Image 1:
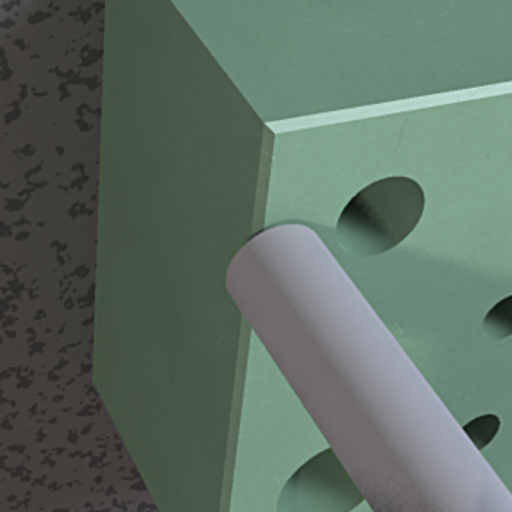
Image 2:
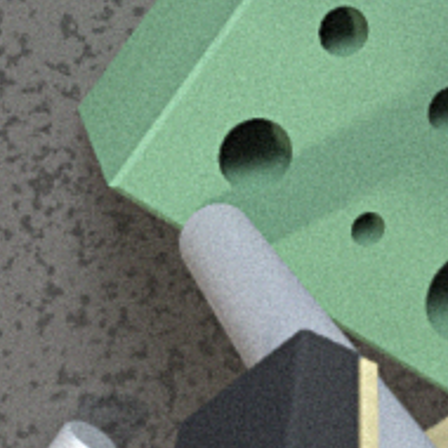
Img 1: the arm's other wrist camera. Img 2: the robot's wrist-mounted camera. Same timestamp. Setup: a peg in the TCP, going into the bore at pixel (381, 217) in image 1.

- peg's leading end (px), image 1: (274, 264)
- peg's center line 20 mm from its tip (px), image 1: (361, 388)
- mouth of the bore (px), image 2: (255, 154)
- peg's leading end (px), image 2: (216, 240)
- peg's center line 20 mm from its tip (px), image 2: (253, 292)
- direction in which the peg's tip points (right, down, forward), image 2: [-0.36, -0.15, 0.92]
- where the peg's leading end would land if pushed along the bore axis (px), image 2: (214, 236)
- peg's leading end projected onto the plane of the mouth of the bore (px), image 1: (269, 257)
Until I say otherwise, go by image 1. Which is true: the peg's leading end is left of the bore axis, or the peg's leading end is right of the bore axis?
left
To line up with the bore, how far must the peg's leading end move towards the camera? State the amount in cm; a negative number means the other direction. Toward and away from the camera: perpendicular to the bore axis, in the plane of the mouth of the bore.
-0.56
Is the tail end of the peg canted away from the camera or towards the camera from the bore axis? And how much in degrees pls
2 degrees away
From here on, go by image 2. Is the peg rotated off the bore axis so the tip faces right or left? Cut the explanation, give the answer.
left
